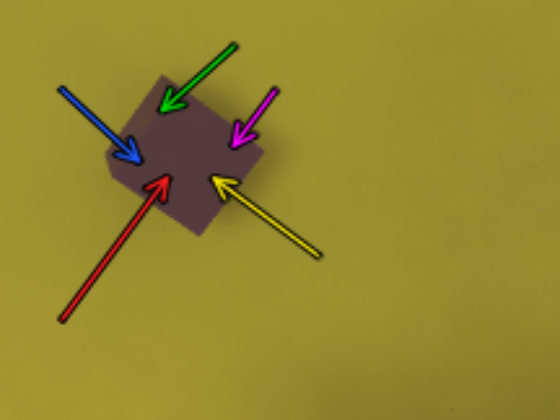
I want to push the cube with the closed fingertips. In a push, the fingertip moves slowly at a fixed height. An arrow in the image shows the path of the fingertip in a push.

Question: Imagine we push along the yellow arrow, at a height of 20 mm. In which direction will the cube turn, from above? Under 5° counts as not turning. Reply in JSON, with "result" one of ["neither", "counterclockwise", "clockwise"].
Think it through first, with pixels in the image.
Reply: The push goes from (318, 255) to (214, 178).
In the image, it goes mostly left.
The center of mass is at (180, 152).
The push's line passes through the center of mass.
Pushing left, through the center of mass, slides it with almost no turn.
Answer: {"result": "neither"}
